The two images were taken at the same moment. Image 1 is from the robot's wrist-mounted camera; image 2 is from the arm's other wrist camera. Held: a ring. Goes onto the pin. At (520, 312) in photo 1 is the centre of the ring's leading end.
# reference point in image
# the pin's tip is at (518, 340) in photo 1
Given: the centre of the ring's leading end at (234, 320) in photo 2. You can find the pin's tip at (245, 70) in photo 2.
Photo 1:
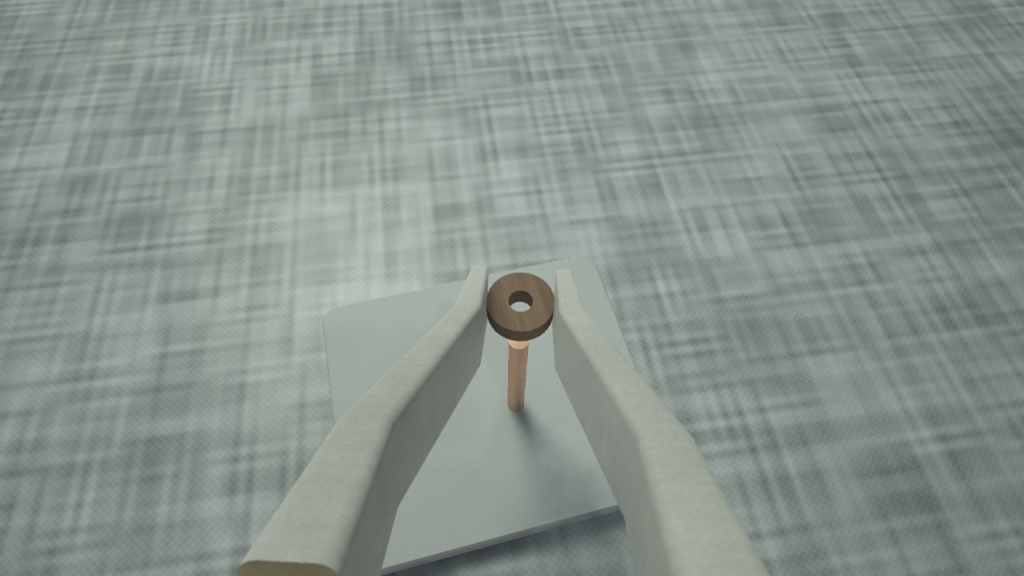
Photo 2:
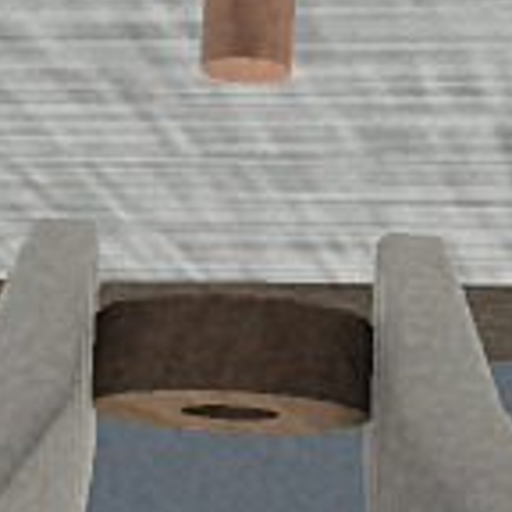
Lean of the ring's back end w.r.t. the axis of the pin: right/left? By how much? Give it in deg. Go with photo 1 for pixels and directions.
0 deg
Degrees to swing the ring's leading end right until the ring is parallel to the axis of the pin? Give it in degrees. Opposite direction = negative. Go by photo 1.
0
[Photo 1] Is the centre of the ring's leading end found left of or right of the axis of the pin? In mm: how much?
0.0 mm
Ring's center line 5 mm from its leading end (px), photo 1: (520, 303)
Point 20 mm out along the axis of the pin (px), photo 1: (520, 306)
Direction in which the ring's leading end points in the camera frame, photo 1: [-0.01, 0.53, 0.85]
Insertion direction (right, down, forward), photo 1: [-0.01, 0.53, 0.85]
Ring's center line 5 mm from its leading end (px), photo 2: (230, 395)
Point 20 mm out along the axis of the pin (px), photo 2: (232, 365)
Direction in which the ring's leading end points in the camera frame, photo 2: [0.05, -0.98, 0.18]
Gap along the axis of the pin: 17.0 mm
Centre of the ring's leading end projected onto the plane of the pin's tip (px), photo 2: (246, 71)
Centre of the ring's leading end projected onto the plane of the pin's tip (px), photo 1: (518, 339)
